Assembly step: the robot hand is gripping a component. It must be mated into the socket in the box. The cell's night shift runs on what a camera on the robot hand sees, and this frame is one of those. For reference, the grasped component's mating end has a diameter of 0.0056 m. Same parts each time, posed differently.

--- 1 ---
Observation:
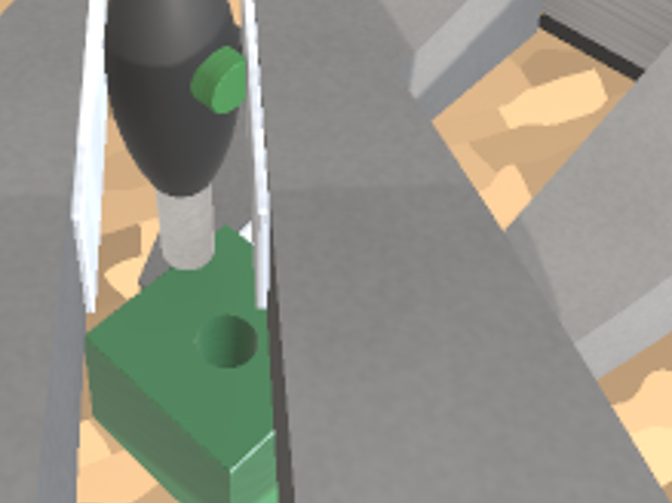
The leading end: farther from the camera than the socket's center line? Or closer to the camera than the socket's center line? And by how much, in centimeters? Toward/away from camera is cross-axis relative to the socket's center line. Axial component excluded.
farther, 0.95 cm
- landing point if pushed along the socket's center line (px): [188, 265]

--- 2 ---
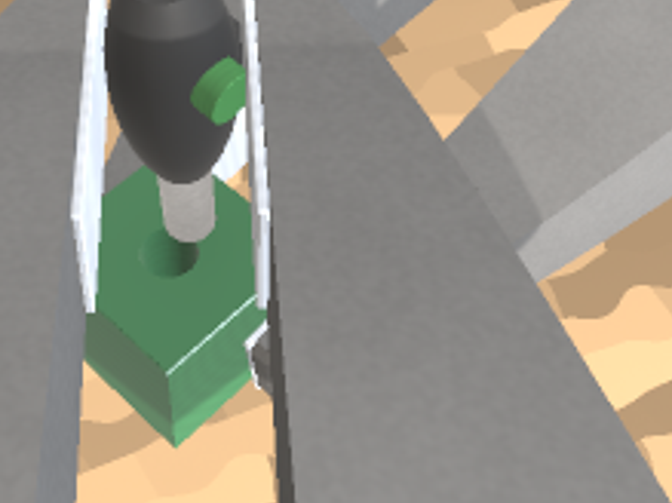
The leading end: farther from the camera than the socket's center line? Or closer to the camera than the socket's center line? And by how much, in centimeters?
farther, 0.36 cm
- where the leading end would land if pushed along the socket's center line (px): [190, 223]

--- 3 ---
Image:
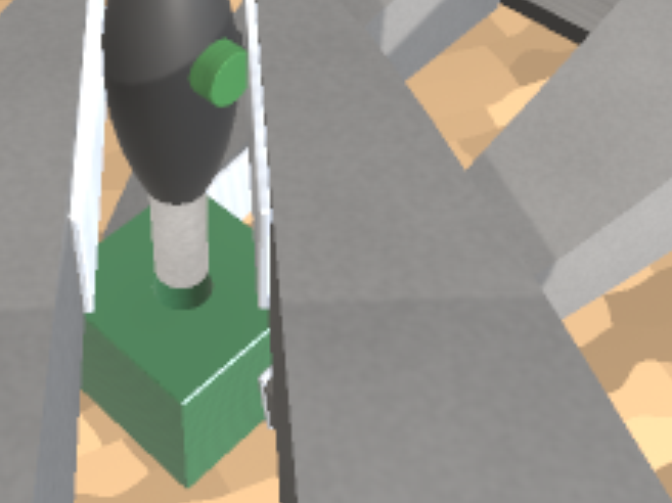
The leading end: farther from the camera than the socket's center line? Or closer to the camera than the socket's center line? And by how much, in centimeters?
0.00 cm
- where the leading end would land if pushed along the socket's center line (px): [182, 285]

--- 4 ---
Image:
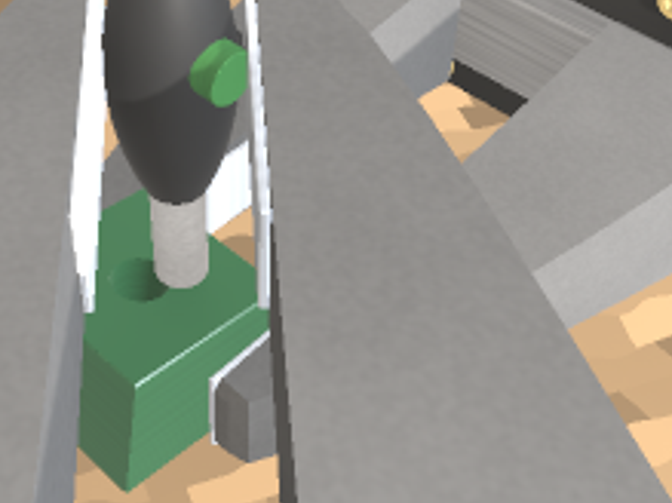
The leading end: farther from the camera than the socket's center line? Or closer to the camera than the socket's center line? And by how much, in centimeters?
farther, 0.04 cm
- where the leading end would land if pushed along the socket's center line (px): [180, 280]

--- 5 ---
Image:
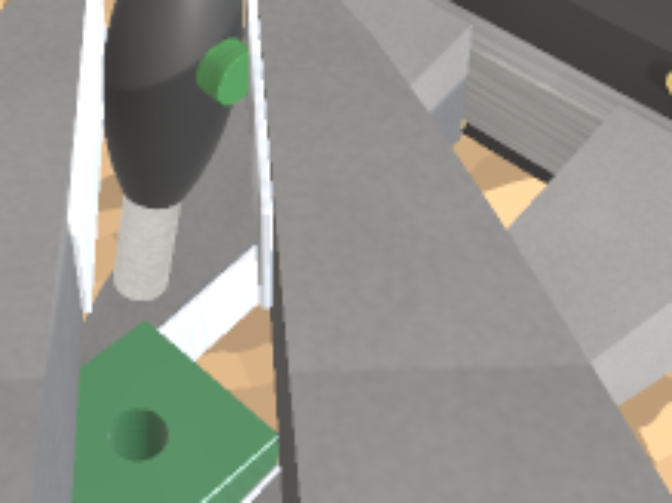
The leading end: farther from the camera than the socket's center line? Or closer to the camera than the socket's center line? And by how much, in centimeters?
farther, 0.76 cm
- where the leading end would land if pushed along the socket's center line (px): [141, 374]

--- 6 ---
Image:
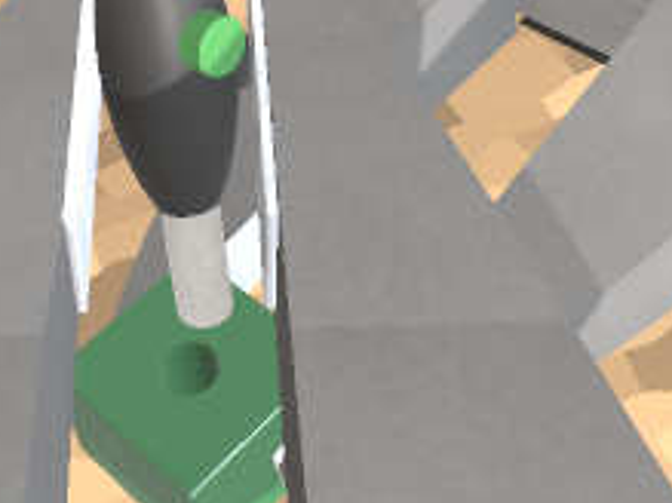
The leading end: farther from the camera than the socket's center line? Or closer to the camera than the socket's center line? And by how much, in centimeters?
closer, 0.12 cm
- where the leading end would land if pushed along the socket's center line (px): [218, 371]

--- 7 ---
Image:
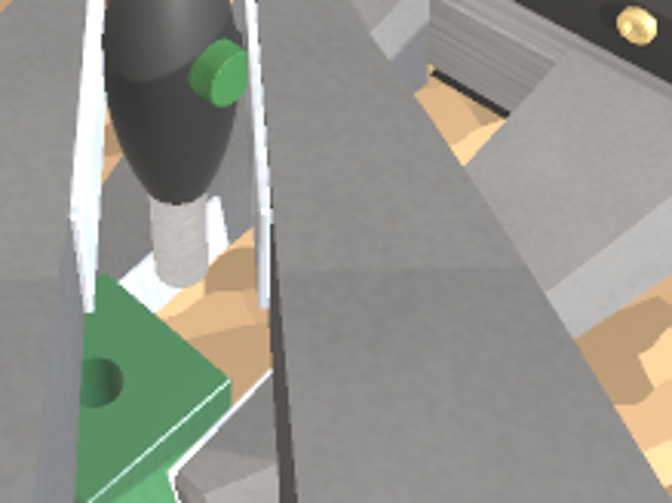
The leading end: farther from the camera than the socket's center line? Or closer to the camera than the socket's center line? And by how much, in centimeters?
farther, 0.27 cm
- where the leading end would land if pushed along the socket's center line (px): [186, 351]
